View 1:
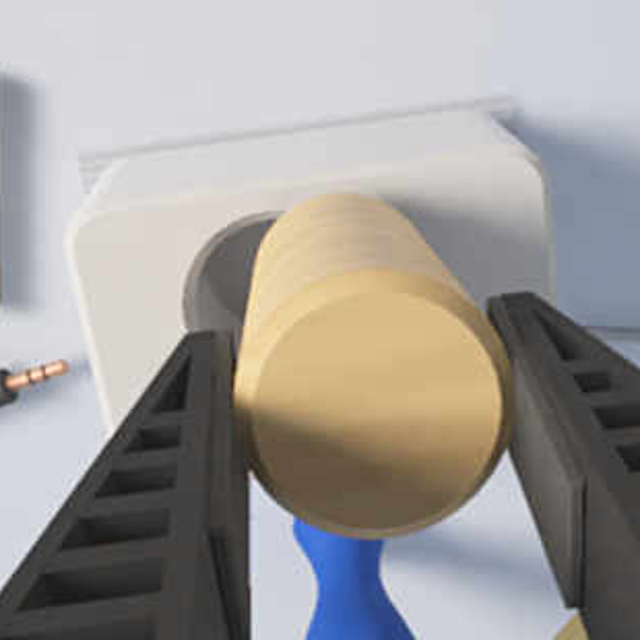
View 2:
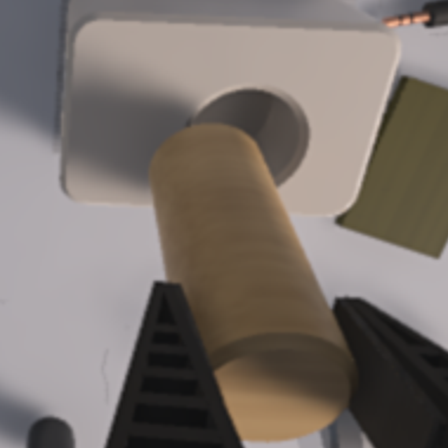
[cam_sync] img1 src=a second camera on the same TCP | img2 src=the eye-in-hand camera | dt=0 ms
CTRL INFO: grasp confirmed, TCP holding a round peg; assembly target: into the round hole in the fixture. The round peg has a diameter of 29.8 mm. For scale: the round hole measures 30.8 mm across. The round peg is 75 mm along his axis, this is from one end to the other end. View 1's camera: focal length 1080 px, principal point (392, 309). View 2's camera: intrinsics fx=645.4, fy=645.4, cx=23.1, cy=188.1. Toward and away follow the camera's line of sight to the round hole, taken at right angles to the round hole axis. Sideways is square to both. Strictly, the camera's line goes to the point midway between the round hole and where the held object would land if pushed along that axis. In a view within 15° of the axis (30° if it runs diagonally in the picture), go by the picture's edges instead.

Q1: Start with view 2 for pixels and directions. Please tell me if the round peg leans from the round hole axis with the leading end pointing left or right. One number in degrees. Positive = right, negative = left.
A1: +4

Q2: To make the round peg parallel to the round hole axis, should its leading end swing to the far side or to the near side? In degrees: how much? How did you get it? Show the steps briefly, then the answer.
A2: Leading end at (203, 167)
50 mm back along its center line: (242, 297)
If it were straight, that would be at (248, 275)
The difference has a component of 20.0 px to the far side
At about 3.95 px/mm, that's 20.0 / 3.95 = 5.1 mm
Its back end leans asin(5.1 / 50) = 6° that way, so its leading end points to the near side
Answer: 6° to the far side
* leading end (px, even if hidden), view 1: (342, 277)
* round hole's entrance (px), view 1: (281, 305)
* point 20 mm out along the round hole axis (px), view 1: (283, 346)
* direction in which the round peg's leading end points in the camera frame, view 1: [-0.09, -0.22, 0.97]
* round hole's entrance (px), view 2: (243, 144)
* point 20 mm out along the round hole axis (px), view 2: (263, 177)
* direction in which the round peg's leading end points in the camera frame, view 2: [0.07, -0.57, 0.82]
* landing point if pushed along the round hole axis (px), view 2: (199, 159)
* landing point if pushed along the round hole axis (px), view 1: (340, 268)

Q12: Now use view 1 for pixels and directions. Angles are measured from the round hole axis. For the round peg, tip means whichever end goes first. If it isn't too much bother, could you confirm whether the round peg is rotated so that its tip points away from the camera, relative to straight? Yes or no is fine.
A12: Yes
